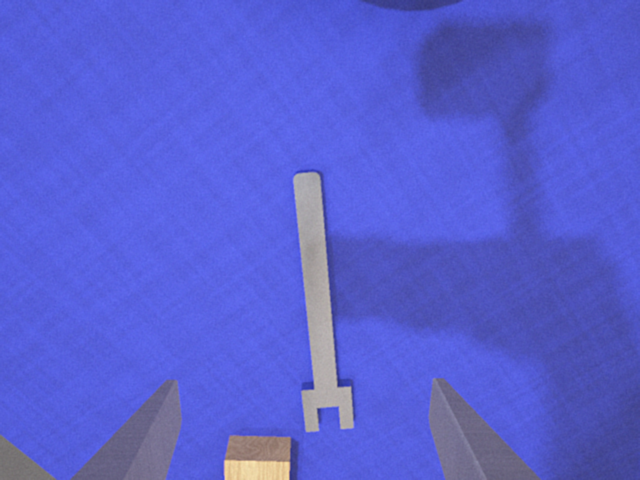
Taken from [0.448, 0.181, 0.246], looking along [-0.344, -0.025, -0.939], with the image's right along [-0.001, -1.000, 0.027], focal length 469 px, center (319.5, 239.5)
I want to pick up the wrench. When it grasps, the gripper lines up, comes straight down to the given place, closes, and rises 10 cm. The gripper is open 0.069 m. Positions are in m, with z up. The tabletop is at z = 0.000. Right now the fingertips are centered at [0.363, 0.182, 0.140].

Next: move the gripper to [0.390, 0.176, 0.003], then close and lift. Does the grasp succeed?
Yes
